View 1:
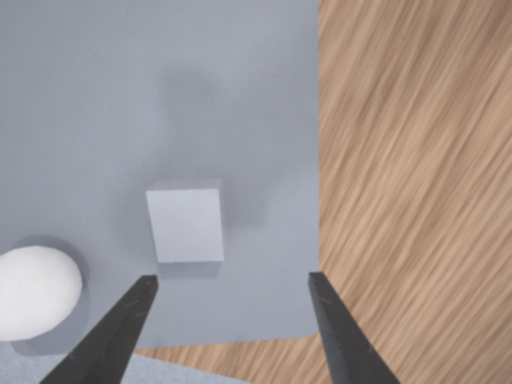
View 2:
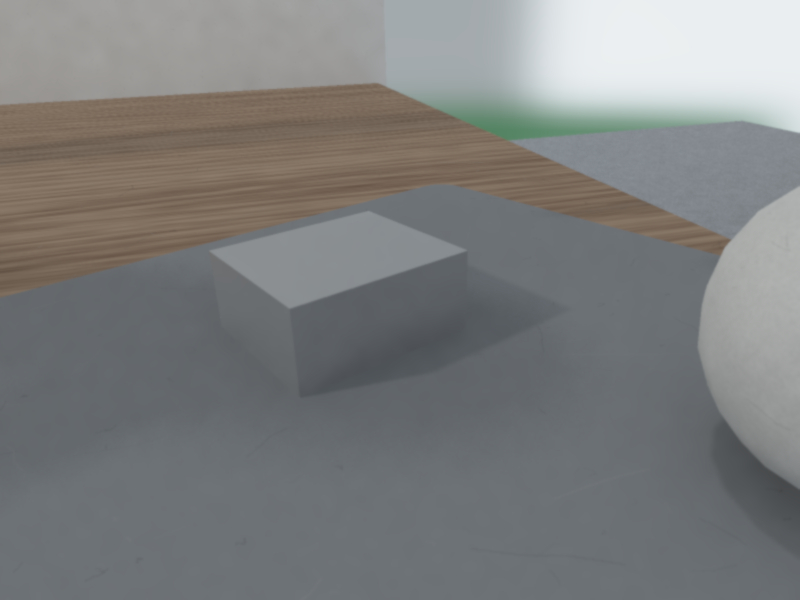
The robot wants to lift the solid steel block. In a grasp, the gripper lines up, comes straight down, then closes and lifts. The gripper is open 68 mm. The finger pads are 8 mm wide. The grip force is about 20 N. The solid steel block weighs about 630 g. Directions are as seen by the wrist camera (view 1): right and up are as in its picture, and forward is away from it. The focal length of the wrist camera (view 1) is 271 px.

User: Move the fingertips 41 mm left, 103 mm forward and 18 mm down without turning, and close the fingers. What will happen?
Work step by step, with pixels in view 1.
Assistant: Open fingertips: (152, 261) and (234, 260)
Their height above the table: 15 mm
Way in: clear.
Between the pads: nothing. They close 3 mm to the side of it.
Answer: The fingers miss it, and close on air.

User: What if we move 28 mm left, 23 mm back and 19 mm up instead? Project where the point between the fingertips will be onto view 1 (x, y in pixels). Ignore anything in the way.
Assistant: (150, 248)

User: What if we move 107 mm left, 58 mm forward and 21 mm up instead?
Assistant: (79, 220)

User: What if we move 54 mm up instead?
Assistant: (233, 159)

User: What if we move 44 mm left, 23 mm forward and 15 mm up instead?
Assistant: (156, 238)
